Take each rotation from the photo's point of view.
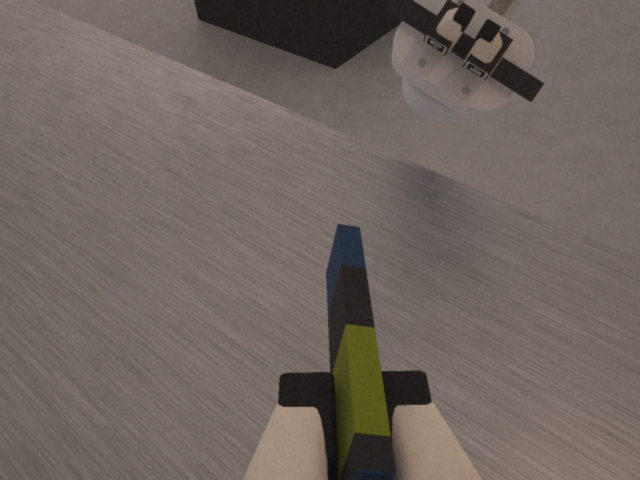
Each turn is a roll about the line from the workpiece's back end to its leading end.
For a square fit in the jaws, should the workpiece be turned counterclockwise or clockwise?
Counterclockwise
